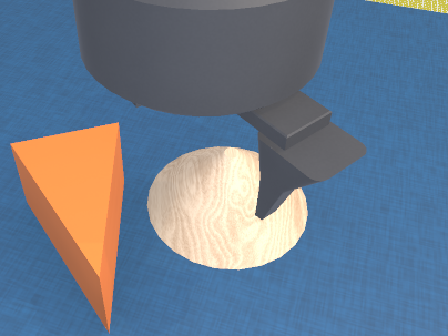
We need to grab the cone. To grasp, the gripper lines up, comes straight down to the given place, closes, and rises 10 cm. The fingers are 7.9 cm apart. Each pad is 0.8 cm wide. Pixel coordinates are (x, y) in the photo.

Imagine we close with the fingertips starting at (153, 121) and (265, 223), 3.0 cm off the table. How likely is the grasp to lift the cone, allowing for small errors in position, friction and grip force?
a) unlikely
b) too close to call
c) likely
a
